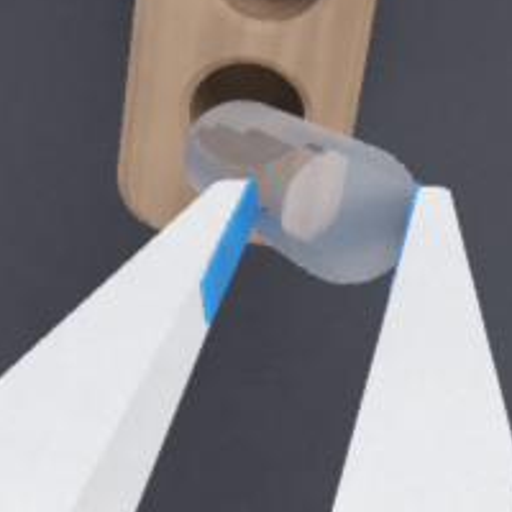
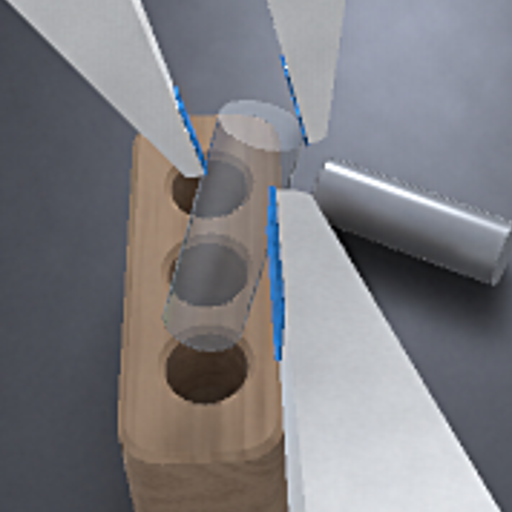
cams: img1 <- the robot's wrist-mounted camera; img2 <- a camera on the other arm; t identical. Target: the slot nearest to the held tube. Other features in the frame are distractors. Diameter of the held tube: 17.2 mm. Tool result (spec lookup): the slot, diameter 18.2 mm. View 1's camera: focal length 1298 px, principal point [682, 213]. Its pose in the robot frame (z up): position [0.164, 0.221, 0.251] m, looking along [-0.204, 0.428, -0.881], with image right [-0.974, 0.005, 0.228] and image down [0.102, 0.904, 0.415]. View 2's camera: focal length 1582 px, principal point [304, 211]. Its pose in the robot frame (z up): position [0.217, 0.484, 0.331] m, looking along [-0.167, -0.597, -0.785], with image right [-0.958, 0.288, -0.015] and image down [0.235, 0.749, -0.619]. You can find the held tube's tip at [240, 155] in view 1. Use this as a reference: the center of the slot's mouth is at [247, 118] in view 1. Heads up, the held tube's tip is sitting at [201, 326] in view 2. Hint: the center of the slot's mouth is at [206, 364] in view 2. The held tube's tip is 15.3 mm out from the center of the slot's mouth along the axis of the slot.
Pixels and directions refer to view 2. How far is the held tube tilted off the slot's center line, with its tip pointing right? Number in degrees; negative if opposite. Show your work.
Tip at [201, 326]
50 mm back along its center line: [260, 131]
If it were straight, that would be at [183, 175]
The difference has a component of 82.5 px right
At about 5.31 px/mm, that's 82.5 / 5.31 = 15.5 mm
Its rear end leans asin(15.5 / 50) = 18° that way, so its tip points left
Final answer: -18
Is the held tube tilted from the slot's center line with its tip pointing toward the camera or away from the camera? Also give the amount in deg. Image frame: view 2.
15 degrees toward
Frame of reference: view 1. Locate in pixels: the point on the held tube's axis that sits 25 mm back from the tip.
[288, 180]
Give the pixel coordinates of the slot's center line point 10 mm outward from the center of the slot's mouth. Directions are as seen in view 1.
[242, 140]
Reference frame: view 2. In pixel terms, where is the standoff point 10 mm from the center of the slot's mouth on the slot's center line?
[203, 339]
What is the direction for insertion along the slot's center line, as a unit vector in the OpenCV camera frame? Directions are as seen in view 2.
[0.02, 0.62, 0.78]
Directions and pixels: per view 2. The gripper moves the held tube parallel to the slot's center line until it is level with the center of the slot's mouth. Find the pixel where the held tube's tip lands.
[206, 365]
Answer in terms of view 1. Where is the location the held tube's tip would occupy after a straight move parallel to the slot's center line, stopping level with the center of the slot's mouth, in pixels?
[247, 120]
